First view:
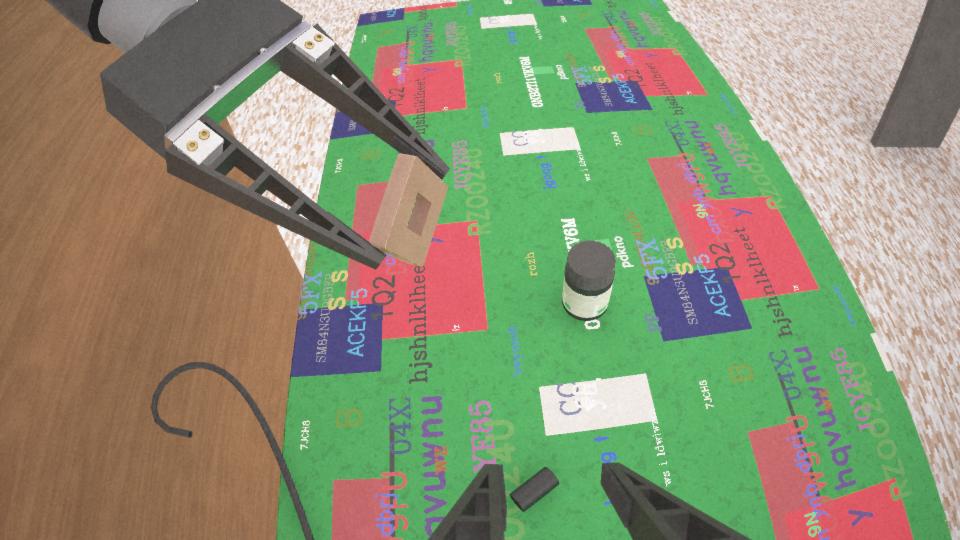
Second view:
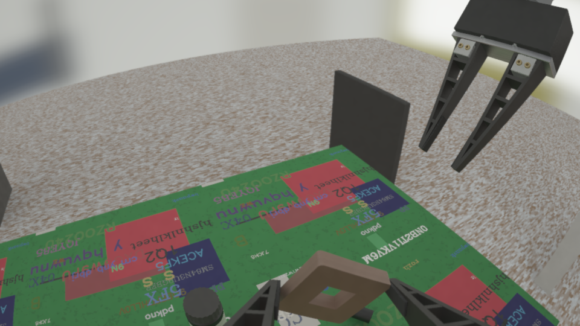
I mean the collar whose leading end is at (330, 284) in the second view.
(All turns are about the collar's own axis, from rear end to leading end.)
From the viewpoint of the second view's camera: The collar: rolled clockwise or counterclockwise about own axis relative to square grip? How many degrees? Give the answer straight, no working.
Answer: Clockwise, 29.5°
